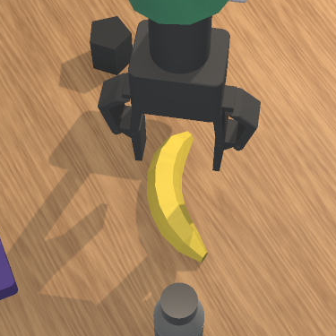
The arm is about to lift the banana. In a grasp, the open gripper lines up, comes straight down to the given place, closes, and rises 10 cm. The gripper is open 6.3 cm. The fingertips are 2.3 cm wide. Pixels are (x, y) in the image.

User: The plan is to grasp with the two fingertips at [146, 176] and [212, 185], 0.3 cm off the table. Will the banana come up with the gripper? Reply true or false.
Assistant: true
